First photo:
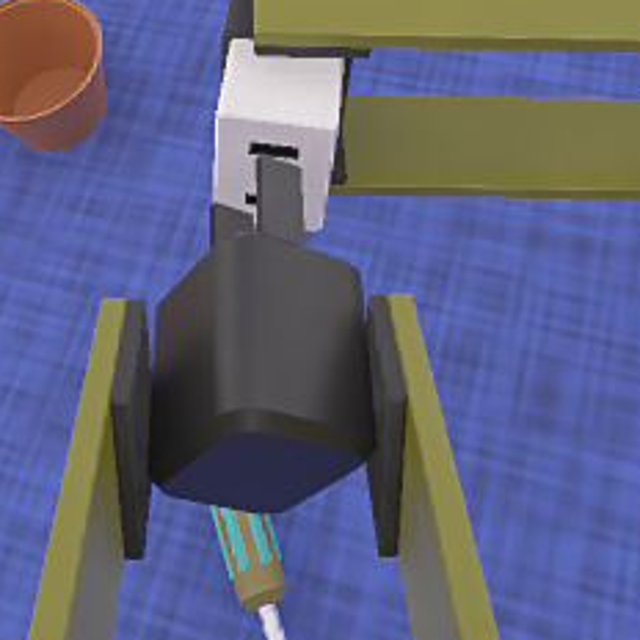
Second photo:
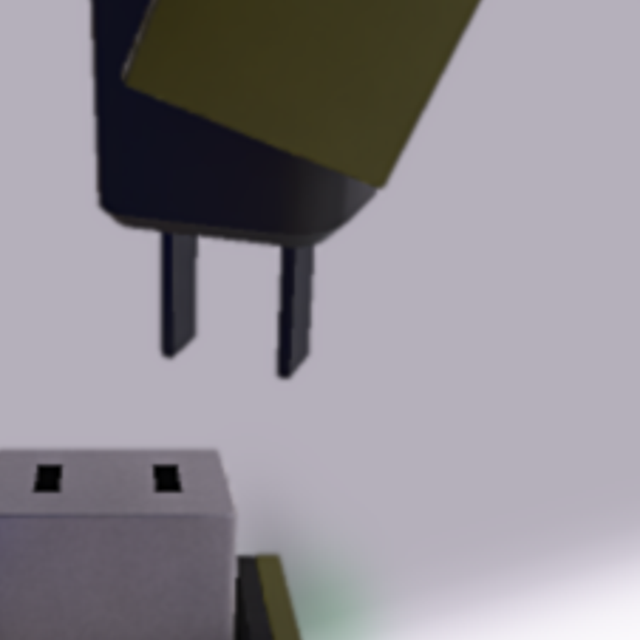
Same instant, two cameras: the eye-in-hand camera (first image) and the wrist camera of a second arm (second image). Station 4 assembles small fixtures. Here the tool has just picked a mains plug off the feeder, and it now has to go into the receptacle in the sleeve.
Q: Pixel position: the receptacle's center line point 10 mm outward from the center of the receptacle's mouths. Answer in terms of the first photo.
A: (264, 228)

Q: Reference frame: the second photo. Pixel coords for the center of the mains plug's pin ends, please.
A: (234, 358)

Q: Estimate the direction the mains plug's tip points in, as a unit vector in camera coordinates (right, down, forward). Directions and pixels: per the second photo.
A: [0.03, 0.91, 0.41]

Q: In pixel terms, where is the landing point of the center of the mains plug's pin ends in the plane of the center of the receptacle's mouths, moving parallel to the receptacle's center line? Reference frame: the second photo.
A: (230, 471)

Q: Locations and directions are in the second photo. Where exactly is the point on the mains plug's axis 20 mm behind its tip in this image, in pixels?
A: (238, 171)

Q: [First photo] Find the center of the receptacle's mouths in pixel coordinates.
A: (271, 177)

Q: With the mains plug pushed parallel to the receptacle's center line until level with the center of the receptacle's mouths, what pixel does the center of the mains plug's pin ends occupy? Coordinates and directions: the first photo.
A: (264, 118)

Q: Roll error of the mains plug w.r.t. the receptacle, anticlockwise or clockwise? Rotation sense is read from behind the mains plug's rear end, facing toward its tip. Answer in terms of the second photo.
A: Clockwise

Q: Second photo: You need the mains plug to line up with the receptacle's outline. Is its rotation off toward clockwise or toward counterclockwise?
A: It's off toward clockwise.

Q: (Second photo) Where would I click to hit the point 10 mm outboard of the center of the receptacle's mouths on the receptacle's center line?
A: (107, 389)

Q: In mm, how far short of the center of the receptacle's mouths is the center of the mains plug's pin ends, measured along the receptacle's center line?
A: 12.8 mm

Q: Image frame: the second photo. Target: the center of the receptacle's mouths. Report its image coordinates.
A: (107, 478)

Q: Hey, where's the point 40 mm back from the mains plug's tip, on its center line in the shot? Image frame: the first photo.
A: (259, 470)

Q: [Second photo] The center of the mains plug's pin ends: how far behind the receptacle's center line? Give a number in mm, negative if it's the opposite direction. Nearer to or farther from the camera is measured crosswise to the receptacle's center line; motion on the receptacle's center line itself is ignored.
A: 2.7

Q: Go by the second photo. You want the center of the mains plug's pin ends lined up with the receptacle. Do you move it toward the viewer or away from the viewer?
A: Toward

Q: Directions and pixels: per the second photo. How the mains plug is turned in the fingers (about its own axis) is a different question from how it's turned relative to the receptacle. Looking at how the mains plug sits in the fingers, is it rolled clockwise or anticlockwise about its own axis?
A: Clockwise

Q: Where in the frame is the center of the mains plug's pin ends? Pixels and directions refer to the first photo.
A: (254, 185)

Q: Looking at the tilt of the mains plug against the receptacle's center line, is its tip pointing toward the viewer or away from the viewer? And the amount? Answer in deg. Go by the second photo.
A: Away, 7.7°

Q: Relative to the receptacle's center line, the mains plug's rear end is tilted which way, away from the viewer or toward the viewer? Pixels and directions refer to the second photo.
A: Toward

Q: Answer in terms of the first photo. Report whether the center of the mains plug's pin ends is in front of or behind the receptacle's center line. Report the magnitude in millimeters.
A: In front, 13.3 mm

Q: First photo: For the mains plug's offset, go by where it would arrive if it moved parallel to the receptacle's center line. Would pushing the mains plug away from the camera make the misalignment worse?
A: No
